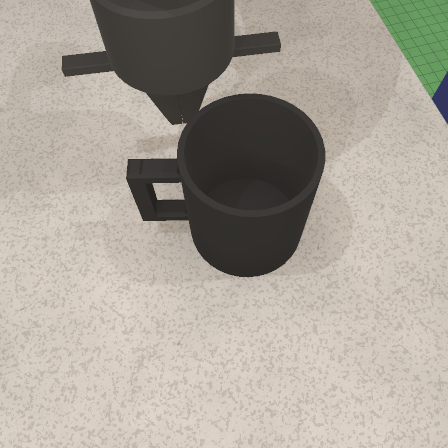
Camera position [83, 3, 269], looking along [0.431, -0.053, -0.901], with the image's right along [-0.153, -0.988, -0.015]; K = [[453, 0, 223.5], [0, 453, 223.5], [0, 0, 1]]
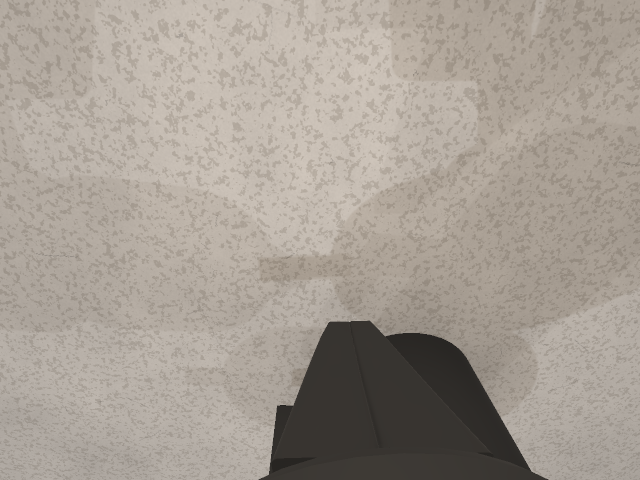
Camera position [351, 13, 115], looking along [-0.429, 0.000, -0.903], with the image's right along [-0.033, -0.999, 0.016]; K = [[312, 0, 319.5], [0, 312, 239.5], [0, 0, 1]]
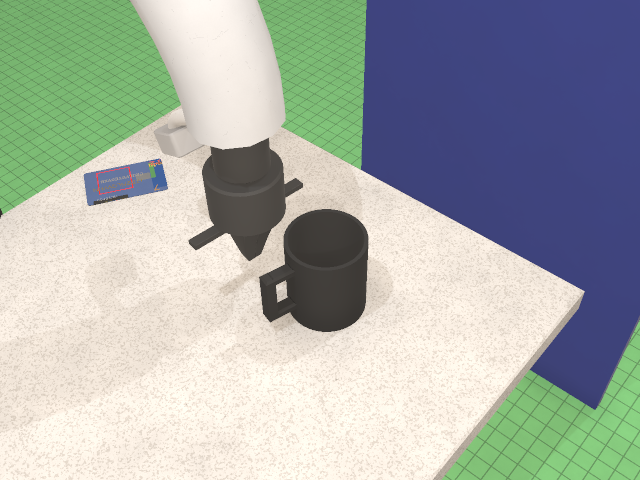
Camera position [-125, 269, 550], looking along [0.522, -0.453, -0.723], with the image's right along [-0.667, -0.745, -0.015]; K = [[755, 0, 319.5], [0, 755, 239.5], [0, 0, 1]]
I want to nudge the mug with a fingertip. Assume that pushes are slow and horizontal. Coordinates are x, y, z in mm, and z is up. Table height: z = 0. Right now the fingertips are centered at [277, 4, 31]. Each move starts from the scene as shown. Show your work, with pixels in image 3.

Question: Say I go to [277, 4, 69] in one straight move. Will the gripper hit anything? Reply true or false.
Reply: Path of the gripper's tip: [252, 255] to [249, 226]
Height above the table: 31 mm to 69 mm
Nothing is in the way.
Answer: false

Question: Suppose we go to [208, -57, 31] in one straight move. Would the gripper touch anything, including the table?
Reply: Path of the gripper's tip: [252, 255] to [351, 263]
Height above the table: 31 mm to 31 mm
After 16 mm, a finger hits the mug at [295, 218].
Answer: Yes.

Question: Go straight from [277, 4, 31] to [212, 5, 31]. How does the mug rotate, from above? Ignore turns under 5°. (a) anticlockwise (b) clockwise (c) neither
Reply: Center of mass: [320, 278]
Path: [252, 255] to [297, 295]
Looking along the push, its line passes 26 mm right of the center of mass.
Pushing on the right turns it counterclockwise.
Answer: a
